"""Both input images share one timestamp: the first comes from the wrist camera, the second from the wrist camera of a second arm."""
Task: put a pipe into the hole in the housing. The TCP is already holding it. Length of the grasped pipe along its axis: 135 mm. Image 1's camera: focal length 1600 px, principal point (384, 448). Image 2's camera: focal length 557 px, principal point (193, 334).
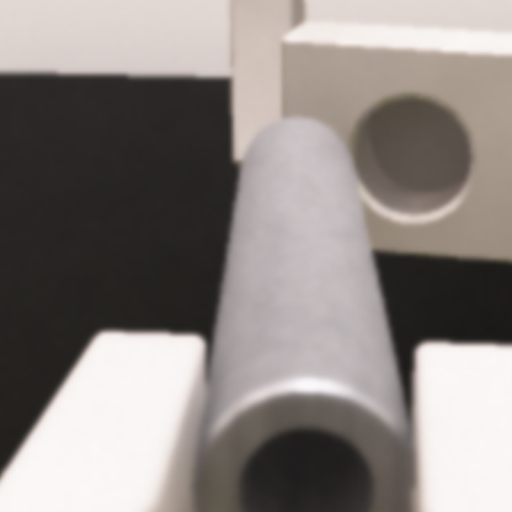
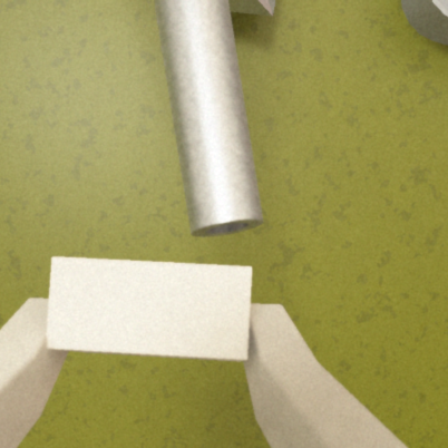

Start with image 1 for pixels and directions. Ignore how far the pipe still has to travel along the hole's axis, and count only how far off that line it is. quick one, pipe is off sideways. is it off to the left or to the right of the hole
to the left

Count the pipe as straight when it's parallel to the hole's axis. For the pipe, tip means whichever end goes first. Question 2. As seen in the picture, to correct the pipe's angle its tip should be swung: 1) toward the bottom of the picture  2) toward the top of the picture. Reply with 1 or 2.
2

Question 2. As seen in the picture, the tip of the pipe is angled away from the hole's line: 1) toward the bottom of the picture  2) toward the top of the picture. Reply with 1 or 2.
1

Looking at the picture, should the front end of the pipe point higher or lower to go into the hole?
higher

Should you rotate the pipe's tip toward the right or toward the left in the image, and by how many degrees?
Toward the right, 12°
